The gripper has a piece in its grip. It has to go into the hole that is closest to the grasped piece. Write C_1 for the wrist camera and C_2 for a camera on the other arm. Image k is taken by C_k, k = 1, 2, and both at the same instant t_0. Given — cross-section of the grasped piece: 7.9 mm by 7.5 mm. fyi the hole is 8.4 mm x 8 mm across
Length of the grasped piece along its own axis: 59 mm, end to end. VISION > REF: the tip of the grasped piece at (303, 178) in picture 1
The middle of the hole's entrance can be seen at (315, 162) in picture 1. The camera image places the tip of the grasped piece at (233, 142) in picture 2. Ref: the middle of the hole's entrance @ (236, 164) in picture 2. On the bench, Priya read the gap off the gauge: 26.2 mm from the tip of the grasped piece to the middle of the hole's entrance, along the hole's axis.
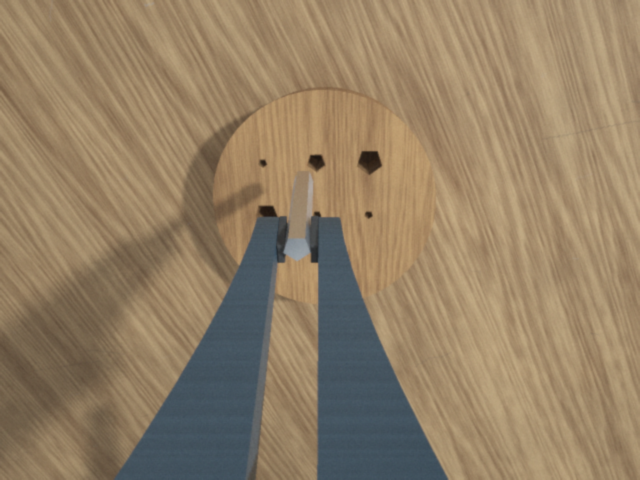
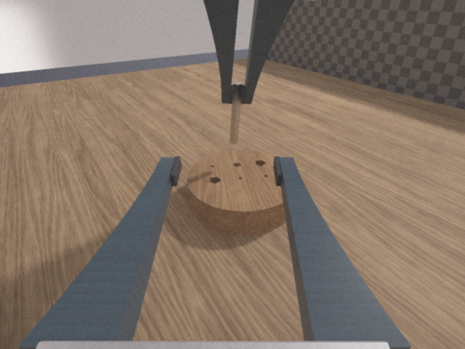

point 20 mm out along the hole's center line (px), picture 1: (312, 172)
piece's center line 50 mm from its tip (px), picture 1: (298, 235)
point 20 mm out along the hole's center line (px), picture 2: (236, 147)
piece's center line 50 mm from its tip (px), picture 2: (236, 92)
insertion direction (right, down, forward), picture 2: [-0.01, 0.85, 0.53]
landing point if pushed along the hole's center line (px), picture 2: (233, 165)
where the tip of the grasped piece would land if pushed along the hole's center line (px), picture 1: (308, 165)

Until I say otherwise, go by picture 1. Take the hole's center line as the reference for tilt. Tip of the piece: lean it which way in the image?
Right

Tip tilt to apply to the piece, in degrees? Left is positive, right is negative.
-3°

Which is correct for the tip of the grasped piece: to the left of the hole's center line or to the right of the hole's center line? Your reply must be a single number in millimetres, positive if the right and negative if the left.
-3.4

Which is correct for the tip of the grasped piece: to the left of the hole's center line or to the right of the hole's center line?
left

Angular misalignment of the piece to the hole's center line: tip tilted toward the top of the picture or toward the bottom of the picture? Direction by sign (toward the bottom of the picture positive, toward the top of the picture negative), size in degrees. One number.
-6

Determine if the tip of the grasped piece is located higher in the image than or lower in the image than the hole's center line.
lower

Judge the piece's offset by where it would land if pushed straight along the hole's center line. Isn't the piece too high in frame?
No

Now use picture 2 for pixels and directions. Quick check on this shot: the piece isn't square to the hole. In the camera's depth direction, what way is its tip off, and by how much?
Away from the camera, 6°

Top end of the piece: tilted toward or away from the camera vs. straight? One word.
toward
